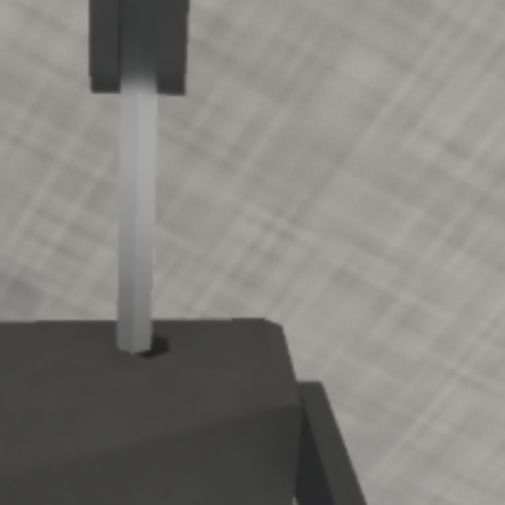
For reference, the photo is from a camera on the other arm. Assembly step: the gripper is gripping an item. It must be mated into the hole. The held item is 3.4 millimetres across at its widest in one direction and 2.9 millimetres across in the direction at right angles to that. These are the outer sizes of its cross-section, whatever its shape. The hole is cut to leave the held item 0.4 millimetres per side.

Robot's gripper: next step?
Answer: Turn the item 6 degrees counterclockwise, as seen from its tail end. Move the item 1.1 mm right. Then guide it straight in.
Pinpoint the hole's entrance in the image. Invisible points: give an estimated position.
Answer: (147, 344)
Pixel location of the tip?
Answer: (134, 345)
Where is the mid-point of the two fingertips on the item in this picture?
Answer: (139, 87)
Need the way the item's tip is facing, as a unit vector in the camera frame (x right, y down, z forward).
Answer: [0.00, 0.85, 0.53]
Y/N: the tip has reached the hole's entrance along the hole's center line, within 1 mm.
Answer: Yes
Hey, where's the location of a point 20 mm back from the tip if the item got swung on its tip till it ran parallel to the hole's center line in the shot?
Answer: (138, 135)
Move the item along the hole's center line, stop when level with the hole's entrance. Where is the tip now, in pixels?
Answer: (134, 346)
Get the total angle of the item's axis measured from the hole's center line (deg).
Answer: 0
